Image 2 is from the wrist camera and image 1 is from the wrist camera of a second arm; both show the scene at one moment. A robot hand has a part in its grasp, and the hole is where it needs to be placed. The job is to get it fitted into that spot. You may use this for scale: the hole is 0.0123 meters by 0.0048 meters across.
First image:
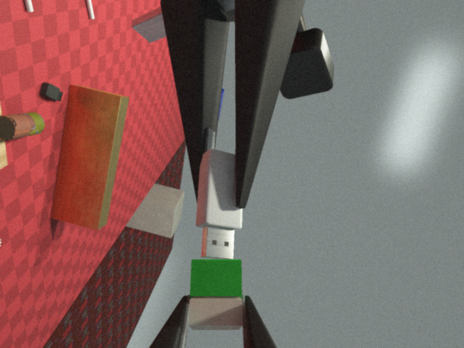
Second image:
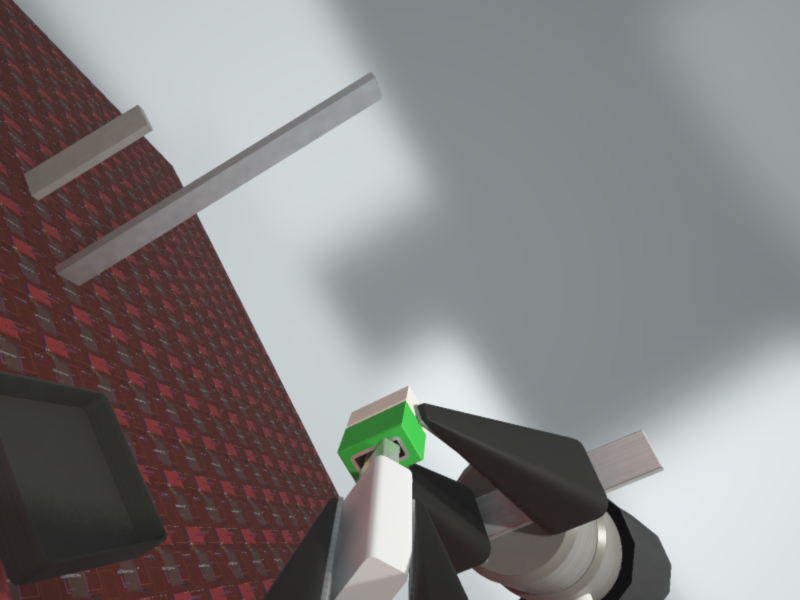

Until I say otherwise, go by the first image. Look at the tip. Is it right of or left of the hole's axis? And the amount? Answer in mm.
0.0 mm
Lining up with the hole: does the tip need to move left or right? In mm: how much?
0.0 mm
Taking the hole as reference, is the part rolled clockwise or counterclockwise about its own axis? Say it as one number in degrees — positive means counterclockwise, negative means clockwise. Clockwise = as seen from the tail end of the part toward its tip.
28
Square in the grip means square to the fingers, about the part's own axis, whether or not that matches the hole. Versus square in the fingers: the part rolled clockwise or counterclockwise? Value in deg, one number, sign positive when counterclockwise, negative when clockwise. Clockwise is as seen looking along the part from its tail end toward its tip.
-31
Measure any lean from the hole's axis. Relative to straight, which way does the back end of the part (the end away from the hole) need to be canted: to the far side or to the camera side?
Far side
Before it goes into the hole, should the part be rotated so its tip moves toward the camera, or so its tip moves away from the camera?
It should be rotated so its tip moves toward the camera.
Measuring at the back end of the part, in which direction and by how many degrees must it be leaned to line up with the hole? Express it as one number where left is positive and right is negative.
+2°
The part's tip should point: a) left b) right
b
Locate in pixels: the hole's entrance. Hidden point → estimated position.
(216, 261)
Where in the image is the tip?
(217, 258)
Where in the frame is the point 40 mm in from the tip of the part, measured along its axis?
(222, 162)
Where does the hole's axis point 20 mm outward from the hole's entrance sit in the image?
(217, 212)
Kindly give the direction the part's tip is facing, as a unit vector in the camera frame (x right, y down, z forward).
[-0.04, 0.94, -0.35]
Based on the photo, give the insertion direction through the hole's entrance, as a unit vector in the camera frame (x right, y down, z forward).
[0.00, 0.91, -0.42]
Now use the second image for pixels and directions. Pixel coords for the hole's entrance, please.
(379, 456)
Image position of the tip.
(379, 459)
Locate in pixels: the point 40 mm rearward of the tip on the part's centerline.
(368, 580)
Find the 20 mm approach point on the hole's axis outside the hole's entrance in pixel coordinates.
(368, 504)
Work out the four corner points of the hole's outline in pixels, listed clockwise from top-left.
(353, 458), (396, 439), (406, 455), (363, 474)
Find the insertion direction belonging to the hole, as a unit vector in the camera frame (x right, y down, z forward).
[0.09, -0.26, 0.96]
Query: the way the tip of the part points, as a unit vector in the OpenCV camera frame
[0.02, -0.31, 0.95]
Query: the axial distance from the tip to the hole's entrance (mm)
1.2 mm
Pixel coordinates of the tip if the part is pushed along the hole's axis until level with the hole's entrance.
(379, 456)
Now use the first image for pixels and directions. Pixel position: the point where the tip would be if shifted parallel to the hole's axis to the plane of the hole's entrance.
(217, 261)
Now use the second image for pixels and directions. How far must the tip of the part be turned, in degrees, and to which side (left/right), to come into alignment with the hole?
5 degrees, right
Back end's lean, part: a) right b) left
a
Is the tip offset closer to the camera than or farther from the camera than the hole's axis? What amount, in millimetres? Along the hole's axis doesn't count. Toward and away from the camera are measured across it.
Closer, 0.1 mm
